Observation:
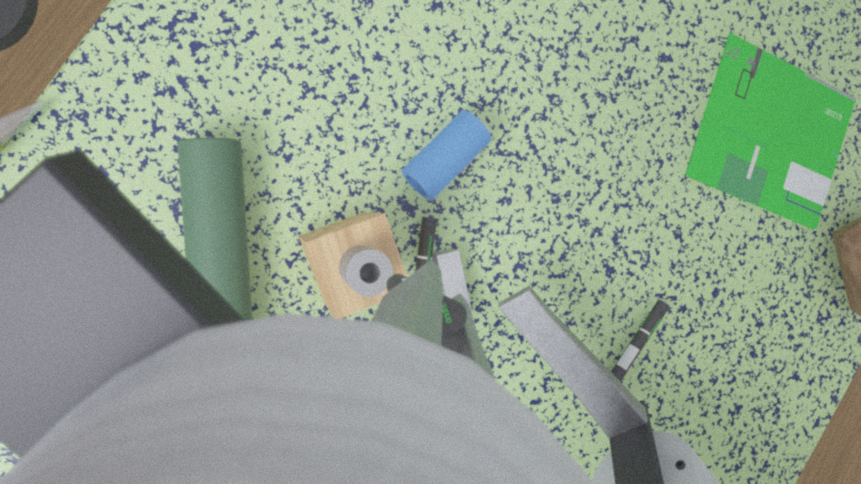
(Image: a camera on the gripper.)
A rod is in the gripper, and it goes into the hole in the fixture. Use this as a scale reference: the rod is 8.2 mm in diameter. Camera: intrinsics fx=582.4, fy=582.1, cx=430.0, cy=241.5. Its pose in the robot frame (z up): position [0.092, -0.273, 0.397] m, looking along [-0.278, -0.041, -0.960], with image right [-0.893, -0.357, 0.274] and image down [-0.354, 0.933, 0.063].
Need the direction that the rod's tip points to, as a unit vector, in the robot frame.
[0.00, 0.00, -1.00]

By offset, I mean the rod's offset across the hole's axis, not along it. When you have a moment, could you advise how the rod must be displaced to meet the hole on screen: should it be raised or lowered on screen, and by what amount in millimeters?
Raised, 1 mm

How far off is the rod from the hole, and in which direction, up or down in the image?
1 mm down

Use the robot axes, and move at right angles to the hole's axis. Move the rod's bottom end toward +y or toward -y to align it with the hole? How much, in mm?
+y, 1 mm

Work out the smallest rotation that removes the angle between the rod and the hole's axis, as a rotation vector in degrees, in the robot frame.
[0, 0, 0]

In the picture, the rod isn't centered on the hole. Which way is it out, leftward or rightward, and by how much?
Rightward, 5 mm

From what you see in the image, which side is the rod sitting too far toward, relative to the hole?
The right

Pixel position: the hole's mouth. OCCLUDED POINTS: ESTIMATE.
(369, 273)

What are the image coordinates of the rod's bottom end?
(397, 285)

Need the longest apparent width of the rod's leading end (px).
23 px

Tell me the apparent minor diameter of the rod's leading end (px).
22 px

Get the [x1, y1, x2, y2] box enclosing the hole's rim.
[359, 262, 380, 283]

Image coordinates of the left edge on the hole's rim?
(359, 273)

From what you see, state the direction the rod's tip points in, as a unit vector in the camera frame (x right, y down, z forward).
[-0.28, -0.06, 0.96]

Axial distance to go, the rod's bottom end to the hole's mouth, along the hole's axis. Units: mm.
Hard to tell from nearly end-on: probably 11 to 36 mm. A look from the side would help.

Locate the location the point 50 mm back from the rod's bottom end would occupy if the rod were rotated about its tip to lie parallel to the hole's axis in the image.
(438, 309)

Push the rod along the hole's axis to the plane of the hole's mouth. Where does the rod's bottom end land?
(381, 275)
